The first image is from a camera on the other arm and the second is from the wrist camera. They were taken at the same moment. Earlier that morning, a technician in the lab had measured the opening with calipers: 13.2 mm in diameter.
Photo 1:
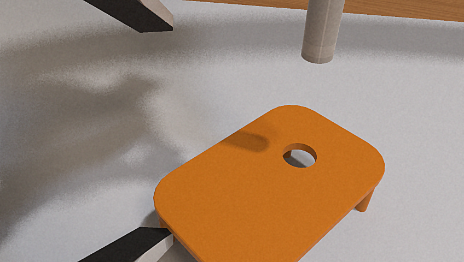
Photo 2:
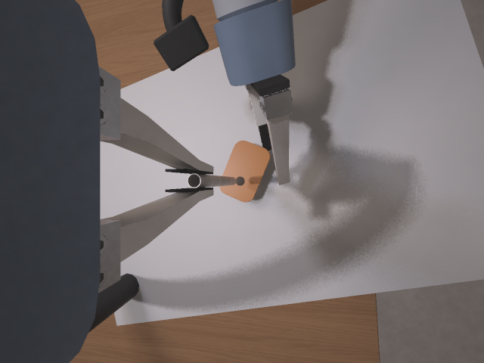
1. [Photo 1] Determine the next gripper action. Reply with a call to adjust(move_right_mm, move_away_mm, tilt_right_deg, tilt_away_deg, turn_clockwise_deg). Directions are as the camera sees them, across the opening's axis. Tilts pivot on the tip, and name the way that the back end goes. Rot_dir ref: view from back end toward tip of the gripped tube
adjust(0.0, 0.0, 0, 0, 0)
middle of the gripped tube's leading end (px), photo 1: (316, 55)
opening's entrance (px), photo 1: (299, 155)
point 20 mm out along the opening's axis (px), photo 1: (306, 115)
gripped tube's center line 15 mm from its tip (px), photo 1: (325, 8)
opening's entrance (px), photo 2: (240, 181)
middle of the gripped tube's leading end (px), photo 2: (232, 181)
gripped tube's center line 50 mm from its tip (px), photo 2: (218, 181)
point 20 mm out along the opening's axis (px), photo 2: (236, 181)
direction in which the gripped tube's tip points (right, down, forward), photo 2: [0.20, 0.00, 0.98]
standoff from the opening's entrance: 44.1 mm
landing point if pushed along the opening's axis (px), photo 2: (240, 181)
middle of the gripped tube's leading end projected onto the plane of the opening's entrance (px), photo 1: (299, 155)
